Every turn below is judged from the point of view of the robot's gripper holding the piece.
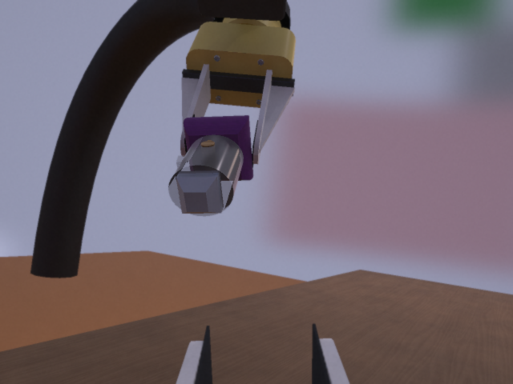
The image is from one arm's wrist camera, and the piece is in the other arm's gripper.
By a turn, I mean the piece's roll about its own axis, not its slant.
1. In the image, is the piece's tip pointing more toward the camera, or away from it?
toward

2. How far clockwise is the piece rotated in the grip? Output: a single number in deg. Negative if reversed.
8
